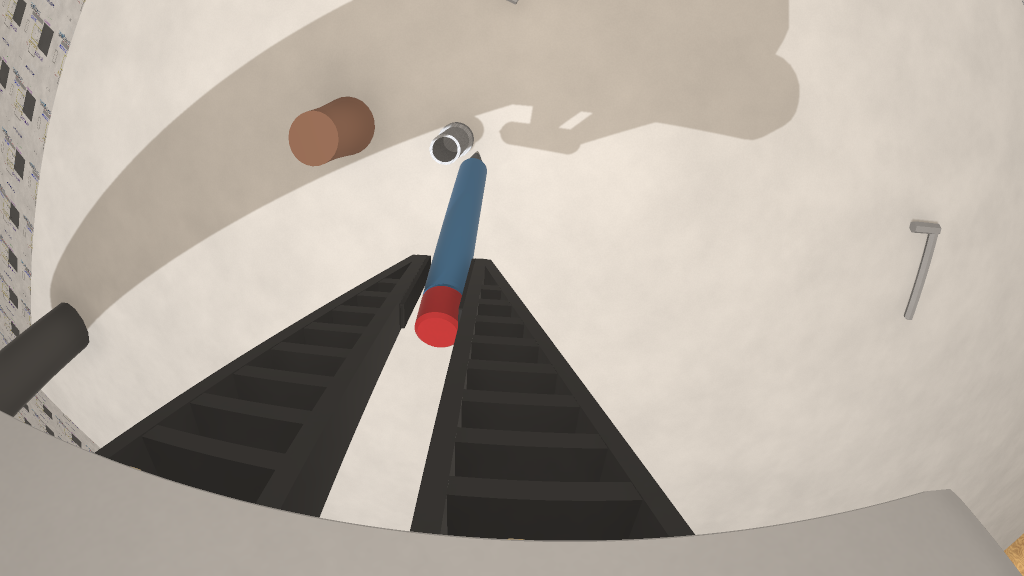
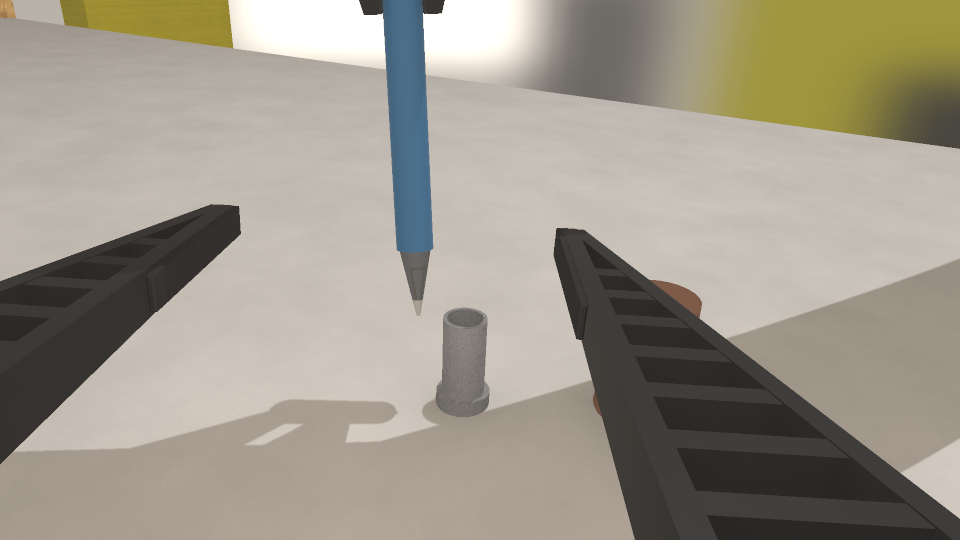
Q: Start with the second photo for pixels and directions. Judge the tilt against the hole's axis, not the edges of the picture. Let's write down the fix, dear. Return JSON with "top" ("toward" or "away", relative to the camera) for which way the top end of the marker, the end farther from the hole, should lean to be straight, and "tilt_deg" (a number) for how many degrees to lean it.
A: {"top": "toward", "tilt_deg": 10}

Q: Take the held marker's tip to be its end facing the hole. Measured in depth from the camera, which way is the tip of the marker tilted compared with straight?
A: Toward the camera

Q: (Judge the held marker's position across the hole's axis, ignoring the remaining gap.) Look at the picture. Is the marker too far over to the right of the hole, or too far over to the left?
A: left

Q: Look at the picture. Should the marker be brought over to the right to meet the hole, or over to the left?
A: right

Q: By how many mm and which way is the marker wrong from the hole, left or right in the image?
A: 16.1 mm left

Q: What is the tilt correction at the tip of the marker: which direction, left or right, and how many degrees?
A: Left, 3°

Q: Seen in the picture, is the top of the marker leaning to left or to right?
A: left

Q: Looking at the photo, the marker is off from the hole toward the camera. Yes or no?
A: Yes

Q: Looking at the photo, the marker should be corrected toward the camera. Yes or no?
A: No
